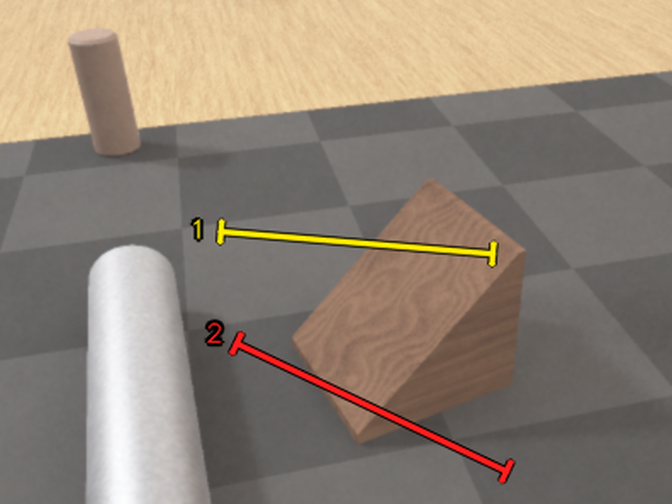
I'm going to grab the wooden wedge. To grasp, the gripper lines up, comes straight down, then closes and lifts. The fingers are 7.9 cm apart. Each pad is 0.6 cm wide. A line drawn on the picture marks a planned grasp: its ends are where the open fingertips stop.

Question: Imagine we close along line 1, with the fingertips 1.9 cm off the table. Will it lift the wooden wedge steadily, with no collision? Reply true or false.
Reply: false
